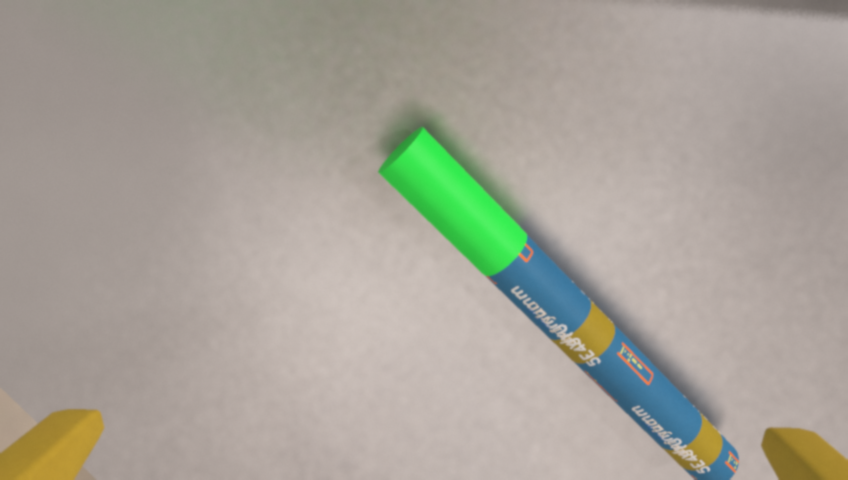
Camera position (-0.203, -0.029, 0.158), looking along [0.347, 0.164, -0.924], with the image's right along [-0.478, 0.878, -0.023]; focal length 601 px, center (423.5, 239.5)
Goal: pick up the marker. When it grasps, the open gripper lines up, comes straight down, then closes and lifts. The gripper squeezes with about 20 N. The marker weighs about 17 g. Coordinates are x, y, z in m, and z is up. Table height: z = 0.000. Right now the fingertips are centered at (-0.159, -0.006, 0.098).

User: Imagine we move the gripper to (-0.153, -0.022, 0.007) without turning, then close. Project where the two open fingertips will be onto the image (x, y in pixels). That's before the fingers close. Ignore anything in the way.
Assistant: (213, 182) and (525, 188)

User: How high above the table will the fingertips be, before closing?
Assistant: 0.007 m

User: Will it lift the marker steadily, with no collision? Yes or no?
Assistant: No
